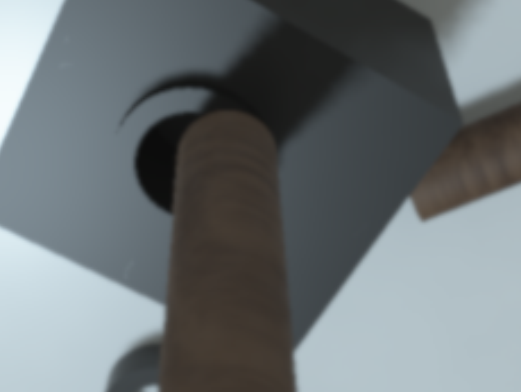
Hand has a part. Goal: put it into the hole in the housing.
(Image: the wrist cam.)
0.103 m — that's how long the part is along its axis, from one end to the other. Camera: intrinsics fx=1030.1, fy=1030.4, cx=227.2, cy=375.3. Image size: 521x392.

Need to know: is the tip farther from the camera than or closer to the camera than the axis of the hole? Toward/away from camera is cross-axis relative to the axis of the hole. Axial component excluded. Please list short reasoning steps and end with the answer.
Tip at [227, 157], hole at [192, 167]
Gap along the axis ≈ 4.6 mm
Pushed straight in, it lands at [229, 146]
Its miss has a component of 26.6 px closer to the camera
Scale that way ≈ 5.06 px/mm
Offset = 26.6 / 5.06 = 5.3 mm
So: closer
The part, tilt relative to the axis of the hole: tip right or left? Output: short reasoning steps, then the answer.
Tip at [227, 157]
50 mm back along its center line: [227, 315]
If it were straight, that would be at [207, 314]
The difference has a component of 20.0 px right
At about 7.2 px/mm, that's 20.0 / 7.2 = 2.8 mm
Its tail end leans asin(2.8 / 50) = 3° that way, so its tip points left
So: left
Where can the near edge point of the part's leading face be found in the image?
[235, 111]
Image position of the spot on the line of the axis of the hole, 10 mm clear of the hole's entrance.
[187, 192]
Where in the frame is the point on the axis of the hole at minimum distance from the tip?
[190, 178]
